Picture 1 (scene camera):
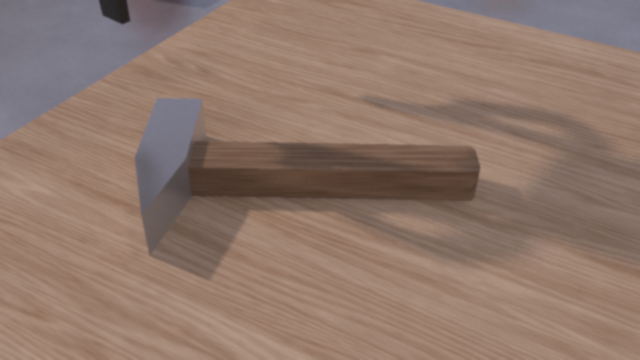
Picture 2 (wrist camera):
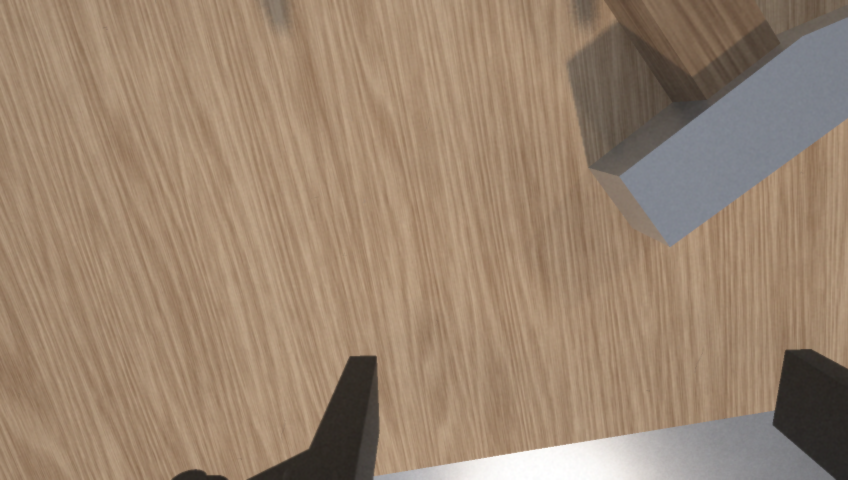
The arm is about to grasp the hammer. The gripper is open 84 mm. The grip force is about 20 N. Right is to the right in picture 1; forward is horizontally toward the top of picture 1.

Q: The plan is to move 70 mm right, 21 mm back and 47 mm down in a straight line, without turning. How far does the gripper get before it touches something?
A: All the way
